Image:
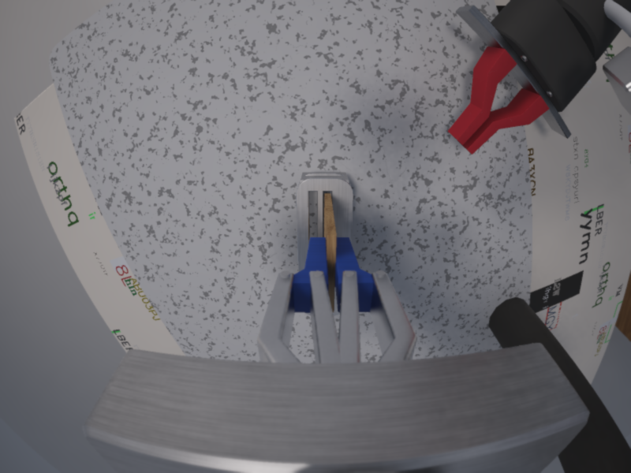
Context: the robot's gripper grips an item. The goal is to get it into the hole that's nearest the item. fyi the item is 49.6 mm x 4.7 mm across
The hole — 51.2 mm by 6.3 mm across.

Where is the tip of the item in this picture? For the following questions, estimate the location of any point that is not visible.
(327, 224)
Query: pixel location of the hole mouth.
(327, 223)
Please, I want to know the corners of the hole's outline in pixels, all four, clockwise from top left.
(323, 191), (331, 191), (330, 252), (322, 252)
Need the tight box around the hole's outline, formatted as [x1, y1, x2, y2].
[322, 191, 331, 252]
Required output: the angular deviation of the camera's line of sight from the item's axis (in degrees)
21°
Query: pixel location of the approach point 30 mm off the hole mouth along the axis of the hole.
(328, 239)
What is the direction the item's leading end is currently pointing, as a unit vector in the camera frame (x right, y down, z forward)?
[0.00, -0.40, 0.92]
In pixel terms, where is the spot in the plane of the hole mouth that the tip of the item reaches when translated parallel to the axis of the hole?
(327, 224)
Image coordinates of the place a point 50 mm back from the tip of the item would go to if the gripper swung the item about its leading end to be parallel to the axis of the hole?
(329, 252)
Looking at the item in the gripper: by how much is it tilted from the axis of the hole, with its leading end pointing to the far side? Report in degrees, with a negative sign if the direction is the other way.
0
